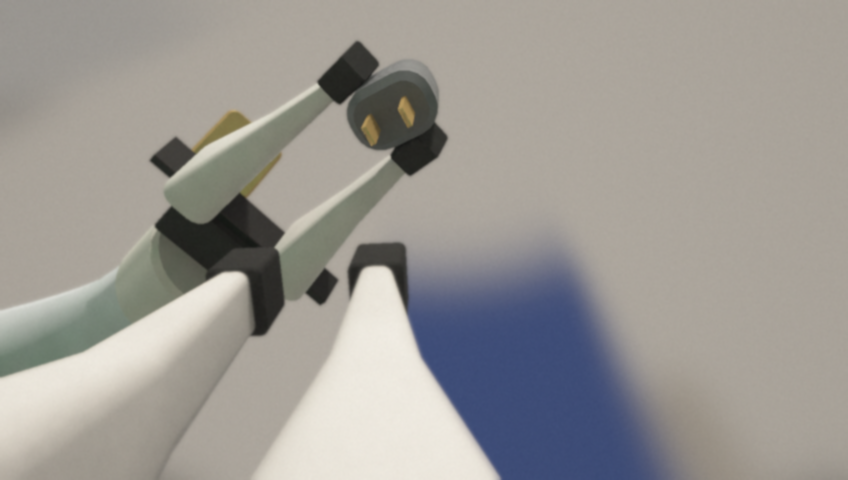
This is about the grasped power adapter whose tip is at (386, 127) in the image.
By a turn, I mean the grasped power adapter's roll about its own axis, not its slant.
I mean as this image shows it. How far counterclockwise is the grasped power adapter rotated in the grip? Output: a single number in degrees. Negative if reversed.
-15

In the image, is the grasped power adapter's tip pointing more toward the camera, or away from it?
Toward
